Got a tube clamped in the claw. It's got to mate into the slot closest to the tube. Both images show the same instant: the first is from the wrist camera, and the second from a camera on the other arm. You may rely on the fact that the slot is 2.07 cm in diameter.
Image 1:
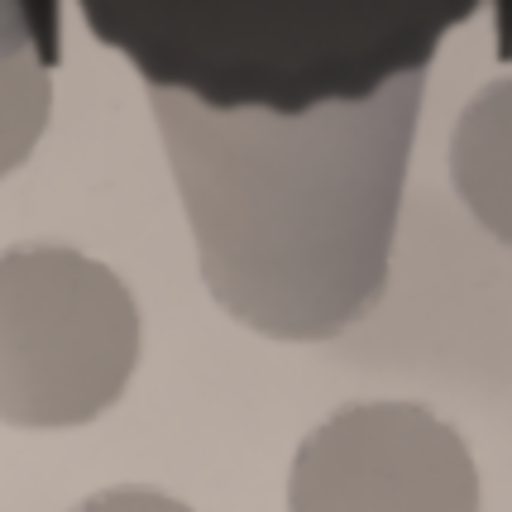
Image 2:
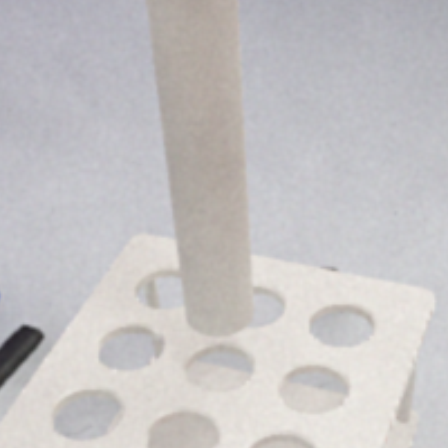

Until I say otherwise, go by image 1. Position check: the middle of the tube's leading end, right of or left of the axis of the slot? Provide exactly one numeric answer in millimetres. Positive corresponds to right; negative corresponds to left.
-0.2
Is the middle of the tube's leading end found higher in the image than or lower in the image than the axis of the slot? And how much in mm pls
lower, 2.1 mm
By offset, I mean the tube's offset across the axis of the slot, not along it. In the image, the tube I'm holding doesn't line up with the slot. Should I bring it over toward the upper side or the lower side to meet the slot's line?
upper
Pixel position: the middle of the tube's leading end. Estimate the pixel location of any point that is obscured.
(294,237)
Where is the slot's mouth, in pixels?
(297,244)
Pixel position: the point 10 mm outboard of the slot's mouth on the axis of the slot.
(297,229)
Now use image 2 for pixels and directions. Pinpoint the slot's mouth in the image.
(219,366)
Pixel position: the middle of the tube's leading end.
(220,316)
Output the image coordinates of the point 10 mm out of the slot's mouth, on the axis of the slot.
(216,340)
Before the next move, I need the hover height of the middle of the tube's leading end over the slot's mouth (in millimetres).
17.9 mm
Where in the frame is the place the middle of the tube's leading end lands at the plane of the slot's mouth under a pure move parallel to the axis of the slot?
(224,362)
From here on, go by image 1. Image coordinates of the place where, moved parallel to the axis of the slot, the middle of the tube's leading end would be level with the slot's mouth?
(296,263)
